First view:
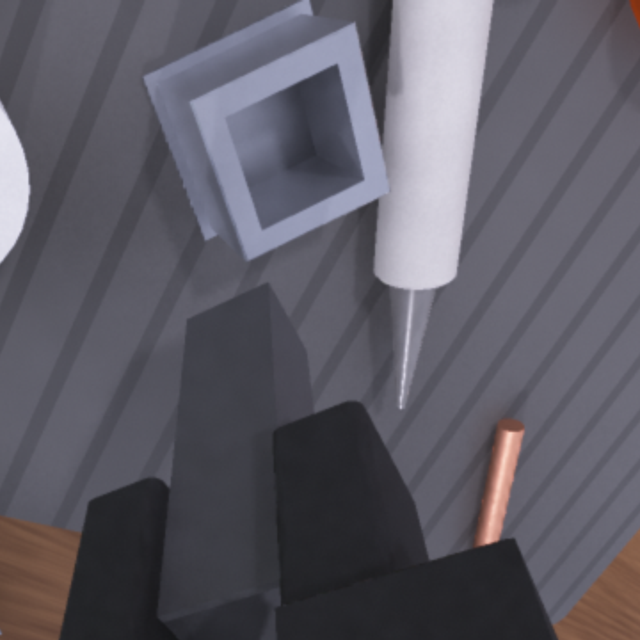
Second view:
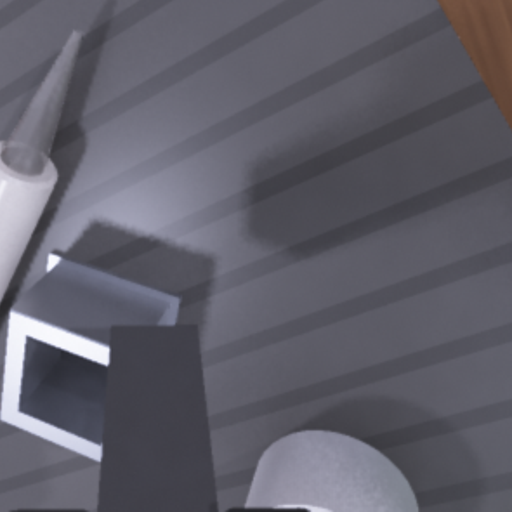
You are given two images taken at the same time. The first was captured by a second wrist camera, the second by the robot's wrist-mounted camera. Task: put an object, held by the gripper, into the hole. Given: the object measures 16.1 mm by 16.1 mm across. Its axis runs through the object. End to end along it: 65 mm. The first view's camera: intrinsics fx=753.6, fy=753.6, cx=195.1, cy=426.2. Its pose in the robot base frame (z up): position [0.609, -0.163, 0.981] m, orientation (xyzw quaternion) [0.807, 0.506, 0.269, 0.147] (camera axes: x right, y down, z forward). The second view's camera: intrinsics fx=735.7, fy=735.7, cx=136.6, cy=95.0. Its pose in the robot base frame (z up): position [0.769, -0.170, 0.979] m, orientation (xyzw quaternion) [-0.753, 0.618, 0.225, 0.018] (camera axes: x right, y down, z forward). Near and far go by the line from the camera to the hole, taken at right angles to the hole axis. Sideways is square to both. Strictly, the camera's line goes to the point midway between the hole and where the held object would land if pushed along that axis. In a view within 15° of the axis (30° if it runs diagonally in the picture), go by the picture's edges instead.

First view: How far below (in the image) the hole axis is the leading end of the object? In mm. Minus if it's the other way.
29.3

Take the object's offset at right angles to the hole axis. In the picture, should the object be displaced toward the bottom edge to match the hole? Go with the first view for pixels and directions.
No

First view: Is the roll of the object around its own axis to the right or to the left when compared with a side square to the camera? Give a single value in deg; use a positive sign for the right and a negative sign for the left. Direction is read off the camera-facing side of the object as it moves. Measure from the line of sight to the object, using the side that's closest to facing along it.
-26

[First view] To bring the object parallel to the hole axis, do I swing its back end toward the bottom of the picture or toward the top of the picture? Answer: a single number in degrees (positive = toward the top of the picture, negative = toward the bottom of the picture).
8

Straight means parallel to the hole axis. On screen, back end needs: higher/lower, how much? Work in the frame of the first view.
Higher, 8°

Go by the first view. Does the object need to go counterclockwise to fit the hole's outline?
No

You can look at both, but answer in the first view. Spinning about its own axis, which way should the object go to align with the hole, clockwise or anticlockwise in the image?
It should go clockwise.
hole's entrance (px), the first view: (298, 150)
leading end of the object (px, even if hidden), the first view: (247, 333)
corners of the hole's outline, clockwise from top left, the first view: (224, 117), (337, 62), (364, 180), (262, 230)
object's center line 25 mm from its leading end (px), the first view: (248, 421)
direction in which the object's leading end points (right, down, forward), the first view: [0.05, -0.64, 0.77]
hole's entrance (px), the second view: (63, 390)
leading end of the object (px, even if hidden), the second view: (154, 359)
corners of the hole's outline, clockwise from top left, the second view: (25, 334), (113, 367), (101, 446), (17, 411)
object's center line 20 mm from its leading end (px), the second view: (156, 439)
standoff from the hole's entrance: 9.0 mm
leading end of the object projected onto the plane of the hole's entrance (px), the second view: (170, 334)
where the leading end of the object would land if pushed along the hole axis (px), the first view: (231, 314)

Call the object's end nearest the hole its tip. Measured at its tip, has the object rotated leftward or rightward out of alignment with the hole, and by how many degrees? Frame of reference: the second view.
Leftward, 19°

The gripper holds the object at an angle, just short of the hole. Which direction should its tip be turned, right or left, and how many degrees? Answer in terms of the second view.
Right, 19 degrees
